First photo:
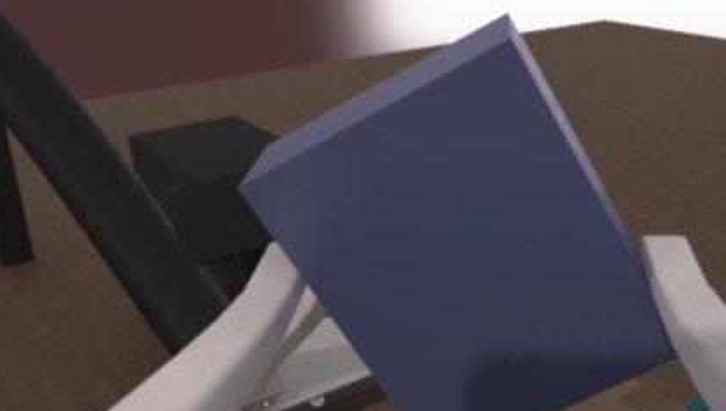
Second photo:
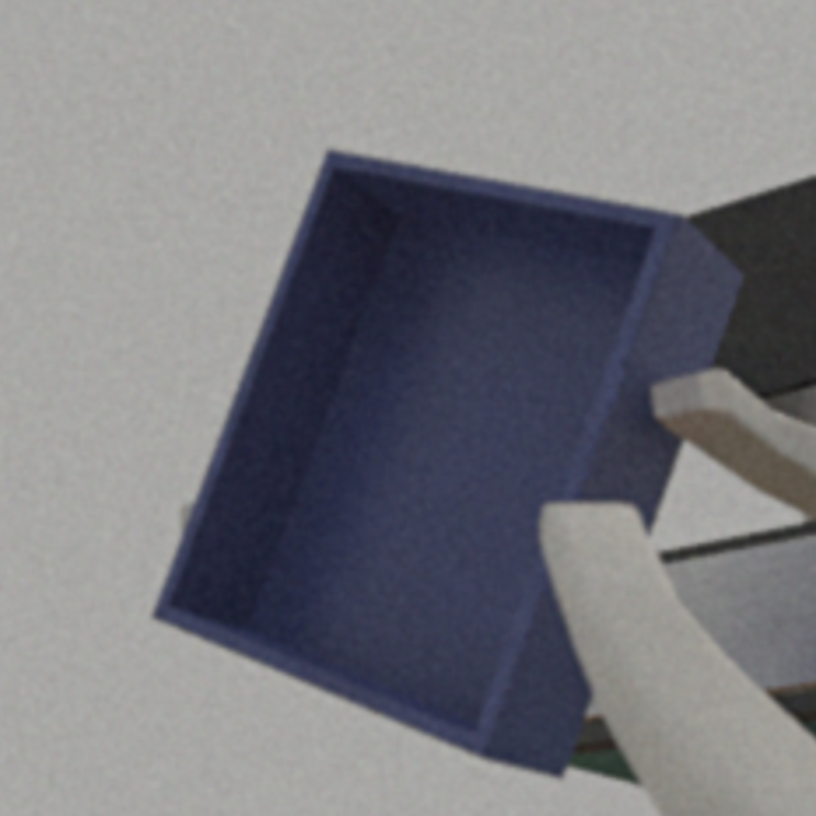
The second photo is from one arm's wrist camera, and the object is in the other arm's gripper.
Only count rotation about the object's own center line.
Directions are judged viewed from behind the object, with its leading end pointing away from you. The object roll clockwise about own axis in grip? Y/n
no

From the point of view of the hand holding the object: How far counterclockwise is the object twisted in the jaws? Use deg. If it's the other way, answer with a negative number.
28.0

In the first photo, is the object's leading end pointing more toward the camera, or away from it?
away

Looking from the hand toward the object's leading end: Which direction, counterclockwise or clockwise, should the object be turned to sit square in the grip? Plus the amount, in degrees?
clockwise, 28.0 degrees
